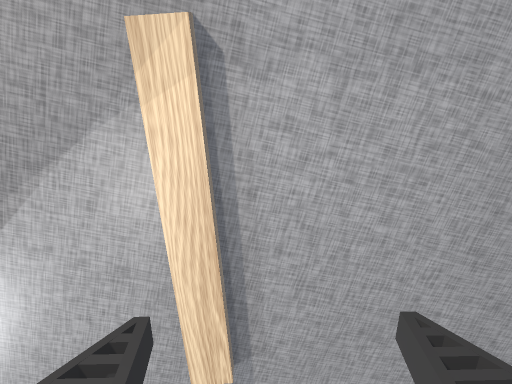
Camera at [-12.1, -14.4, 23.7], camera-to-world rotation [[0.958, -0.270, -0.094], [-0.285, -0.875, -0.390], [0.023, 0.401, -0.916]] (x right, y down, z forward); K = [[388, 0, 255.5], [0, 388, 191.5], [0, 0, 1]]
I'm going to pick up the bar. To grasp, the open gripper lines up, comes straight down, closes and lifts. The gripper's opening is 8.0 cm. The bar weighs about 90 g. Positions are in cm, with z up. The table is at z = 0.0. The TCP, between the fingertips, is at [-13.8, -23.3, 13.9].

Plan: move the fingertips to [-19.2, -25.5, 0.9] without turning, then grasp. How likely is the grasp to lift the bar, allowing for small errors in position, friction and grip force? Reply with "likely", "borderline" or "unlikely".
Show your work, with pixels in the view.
Open fingertips: [132, 231] and [252, 229]
Their height above the table: 0.9 cm
Way in: clear.
The fingers overlap it by 0.8 cm from their tips.
Width at the pads: 3.3 cm
Once gripped, the pads press on it head-on.
Weight: about 90 g
Center of mass: [191, 231], 0.1 cm horizontally from the middle of where it's gripped
The pads can hold that.
Answer: likely
